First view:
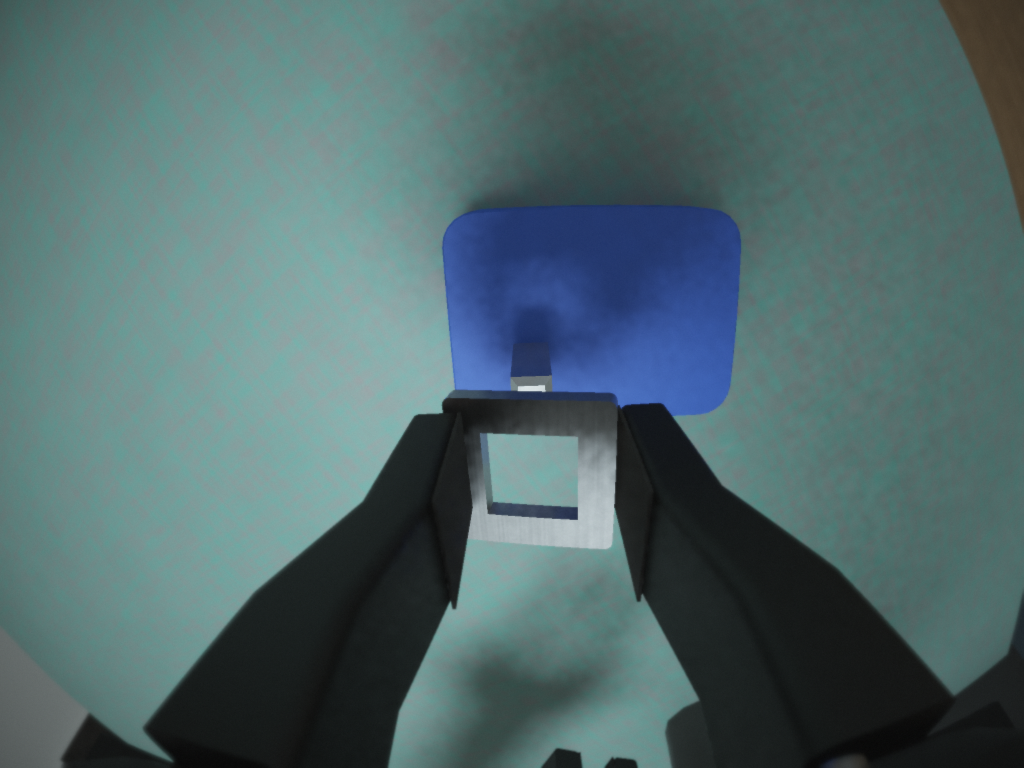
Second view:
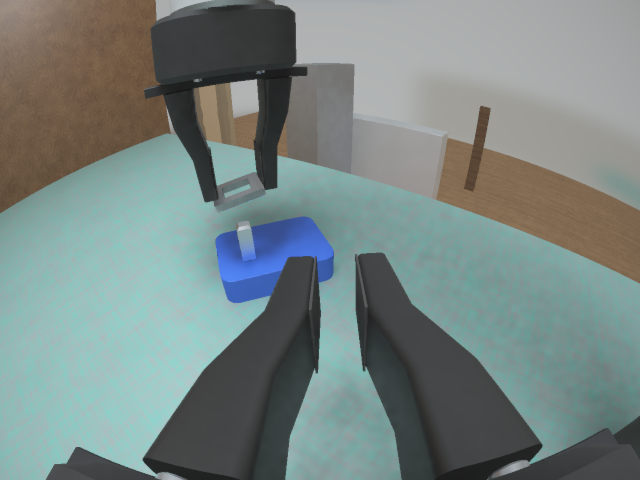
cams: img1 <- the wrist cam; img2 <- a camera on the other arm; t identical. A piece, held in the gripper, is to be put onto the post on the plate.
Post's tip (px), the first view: x=531, y=398
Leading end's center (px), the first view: x=534, y=466
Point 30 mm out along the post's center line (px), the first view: x=532, y=458
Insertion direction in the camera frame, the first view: [0.03, -0.37, 0.93]
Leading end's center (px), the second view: x=238, y=193
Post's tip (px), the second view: x=242, y=223
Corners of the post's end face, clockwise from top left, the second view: x=237, y=222, x=246, y=220, x=247, y=225, x=238, y=227
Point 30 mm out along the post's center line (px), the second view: x=236, y=187
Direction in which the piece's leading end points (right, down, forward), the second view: [0.19, 0.78, 0.60]
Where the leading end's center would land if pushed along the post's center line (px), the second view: x=243, y=226
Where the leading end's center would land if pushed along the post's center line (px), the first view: x=533, y=412
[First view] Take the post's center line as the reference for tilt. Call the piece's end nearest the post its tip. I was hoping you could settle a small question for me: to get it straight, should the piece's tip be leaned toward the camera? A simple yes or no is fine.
Yes
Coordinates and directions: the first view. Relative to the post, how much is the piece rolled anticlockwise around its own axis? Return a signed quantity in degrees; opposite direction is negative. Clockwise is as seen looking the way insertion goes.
1
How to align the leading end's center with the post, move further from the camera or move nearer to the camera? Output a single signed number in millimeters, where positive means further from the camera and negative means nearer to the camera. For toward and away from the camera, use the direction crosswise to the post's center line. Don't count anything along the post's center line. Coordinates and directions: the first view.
-3.9
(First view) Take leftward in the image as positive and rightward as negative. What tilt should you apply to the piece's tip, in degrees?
10°
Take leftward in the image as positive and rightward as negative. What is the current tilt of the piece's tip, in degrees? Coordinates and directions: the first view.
-10°
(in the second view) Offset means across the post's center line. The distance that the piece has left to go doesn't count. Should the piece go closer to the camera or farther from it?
Farther
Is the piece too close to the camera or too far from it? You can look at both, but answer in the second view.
Too close
